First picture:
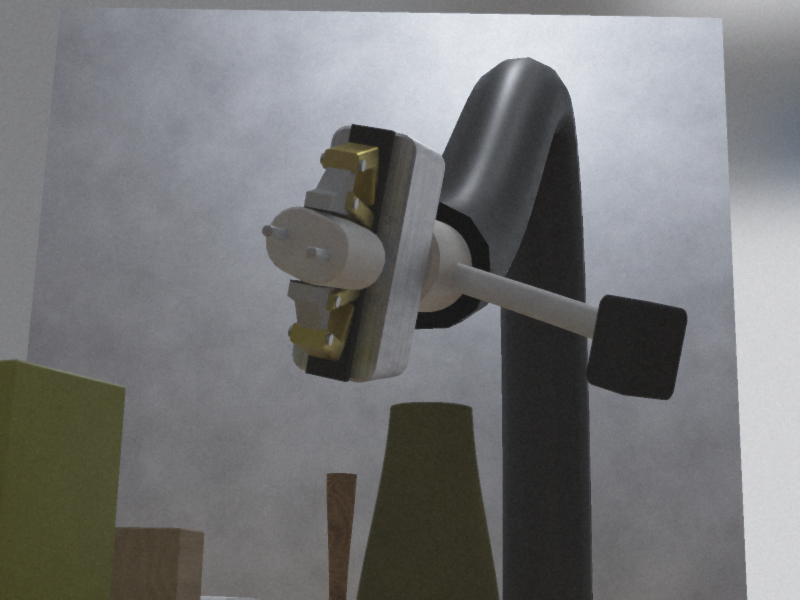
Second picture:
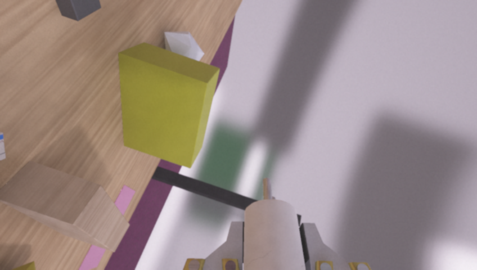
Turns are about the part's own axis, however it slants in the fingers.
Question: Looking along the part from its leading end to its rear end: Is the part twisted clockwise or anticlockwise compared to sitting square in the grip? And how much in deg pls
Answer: clockwise, 14°

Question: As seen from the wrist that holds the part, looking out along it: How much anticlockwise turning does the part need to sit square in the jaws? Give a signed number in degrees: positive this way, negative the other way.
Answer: -14

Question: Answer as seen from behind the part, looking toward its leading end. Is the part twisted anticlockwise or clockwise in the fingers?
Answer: anticlockwise

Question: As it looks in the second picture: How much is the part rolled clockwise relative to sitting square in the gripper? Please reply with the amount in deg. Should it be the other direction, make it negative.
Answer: -14
